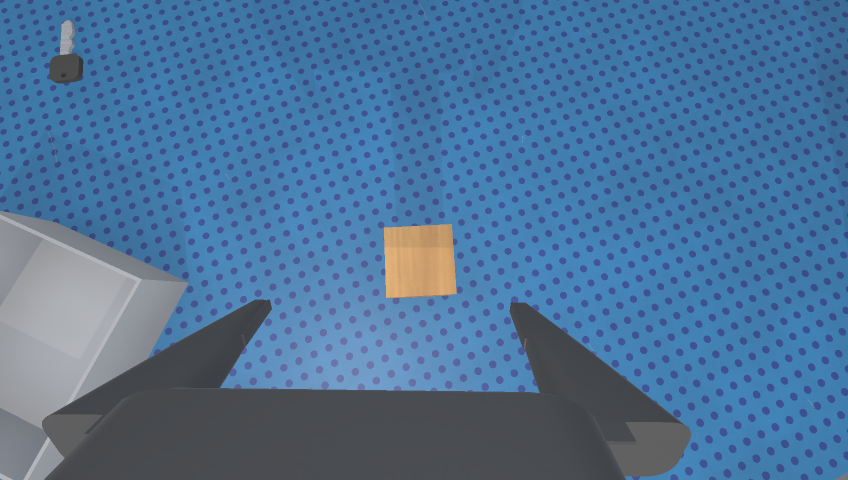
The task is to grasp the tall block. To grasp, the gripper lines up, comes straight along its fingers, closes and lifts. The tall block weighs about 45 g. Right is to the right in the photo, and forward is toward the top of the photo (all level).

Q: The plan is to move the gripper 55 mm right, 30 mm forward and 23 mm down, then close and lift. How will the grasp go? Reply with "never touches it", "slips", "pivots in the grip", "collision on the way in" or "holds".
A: collision on the way in

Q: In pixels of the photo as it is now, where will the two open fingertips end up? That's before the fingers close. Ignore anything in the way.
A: (404, 242) and (604, 244)
